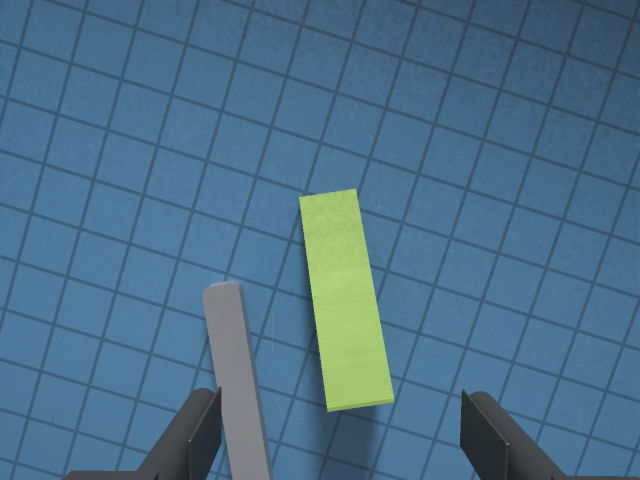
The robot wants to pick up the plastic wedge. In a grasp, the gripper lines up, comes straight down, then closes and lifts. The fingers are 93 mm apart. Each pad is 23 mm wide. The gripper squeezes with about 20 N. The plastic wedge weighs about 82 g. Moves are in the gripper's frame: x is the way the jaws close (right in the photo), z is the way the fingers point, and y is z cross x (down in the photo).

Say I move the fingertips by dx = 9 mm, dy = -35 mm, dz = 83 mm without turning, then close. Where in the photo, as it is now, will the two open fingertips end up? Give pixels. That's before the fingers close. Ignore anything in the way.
[270, 287] and [429, 289]

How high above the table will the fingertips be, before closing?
6 mm

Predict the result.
It's held firmly, and lifts cleanly.
